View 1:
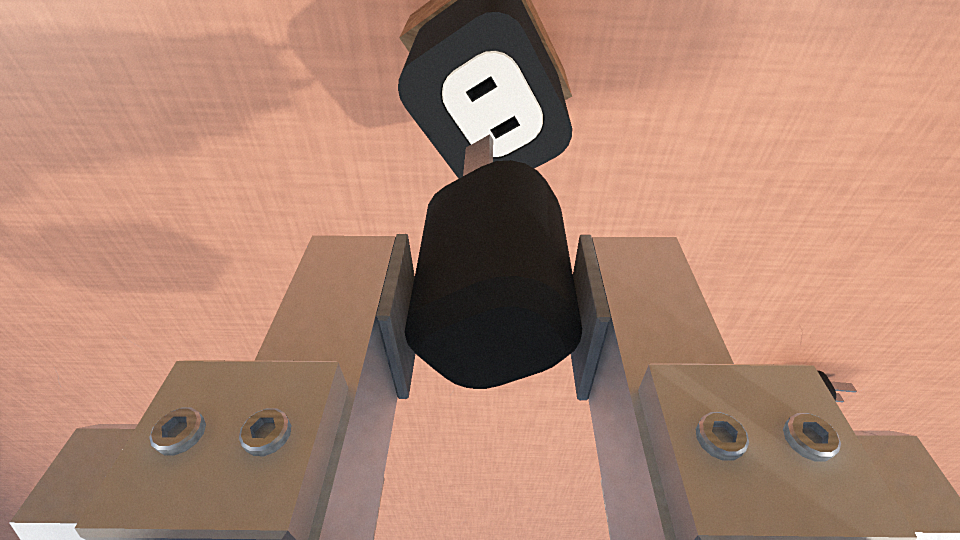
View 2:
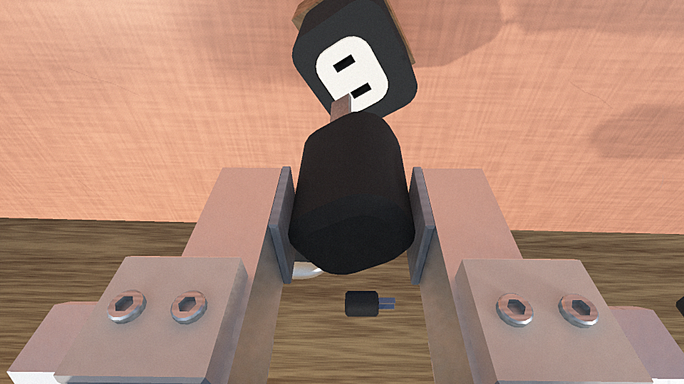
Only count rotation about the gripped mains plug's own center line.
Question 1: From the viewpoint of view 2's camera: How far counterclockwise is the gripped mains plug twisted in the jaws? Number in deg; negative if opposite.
+31
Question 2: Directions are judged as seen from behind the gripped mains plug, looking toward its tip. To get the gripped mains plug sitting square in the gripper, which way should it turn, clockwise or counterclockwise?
clockwise
